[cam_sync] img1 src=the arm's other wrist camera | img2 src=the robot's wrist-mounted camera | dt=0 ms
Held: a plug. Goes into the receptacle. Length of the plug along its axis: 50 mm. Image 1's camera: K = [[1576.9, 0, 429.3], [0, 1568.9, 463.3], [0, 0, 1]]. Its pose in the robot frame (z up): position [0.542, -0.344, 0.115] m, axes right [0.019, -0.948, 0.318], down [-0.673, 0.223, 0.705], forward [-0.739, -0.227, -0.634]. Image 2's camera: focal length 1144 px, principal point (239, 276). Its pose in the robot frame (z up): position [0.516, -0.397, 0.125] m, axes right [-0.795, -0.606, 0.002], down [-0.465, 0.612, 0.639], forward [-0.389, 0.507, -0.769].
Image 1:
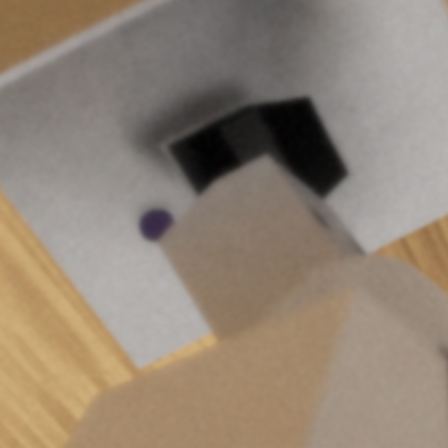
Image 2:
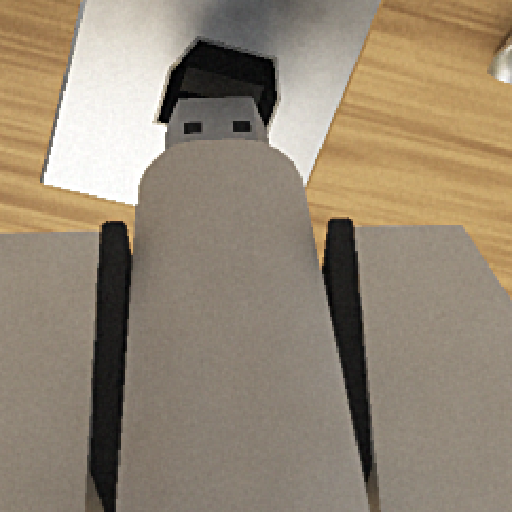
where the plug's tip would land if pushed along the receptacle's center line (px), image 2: (216, 114)
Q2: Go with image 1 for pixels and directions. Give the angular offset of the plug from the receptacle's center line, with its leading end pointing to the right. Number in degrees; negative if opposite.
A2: -8
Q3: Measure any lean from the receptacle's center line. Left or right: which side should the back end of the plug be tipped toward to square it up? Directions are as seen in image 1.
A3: Left
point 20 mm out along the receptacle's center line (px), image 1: (371, 413)
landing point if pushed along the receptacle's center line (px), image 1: (234, 185)
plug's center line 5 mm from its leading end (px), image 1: (286, 278)
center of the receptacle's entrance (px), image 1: (265, 168)
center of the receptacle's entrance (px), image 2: (222, 93)
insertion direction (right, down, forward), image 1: [-0.32, -0.71, 0.63]
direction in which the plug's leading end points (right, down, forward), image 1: [-0.44, -0.63, 0.63]
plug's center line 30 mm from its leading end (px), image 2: (231, 368)
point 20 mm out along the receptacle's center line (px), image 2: (219, 249)
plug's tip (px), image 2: (216, 139)
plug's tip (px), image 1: (250, 226)
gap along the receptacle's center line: 3.7 mm
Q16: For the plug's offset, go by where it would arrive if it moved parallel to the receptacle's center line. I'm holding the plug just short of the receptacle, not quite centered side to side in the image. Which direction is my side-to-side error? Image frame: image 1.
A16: Leftward.
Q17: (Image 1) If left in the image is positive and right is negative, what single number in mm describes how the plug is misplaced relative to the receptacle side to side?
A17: +2.0 mm
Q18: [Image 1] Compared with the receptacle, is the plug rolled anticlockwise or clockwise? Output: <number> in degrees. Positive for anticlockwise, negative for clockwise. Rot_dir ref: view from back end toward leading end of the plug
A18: 17
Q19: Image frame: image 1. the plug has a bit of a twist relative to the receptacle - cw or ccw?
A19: ccw
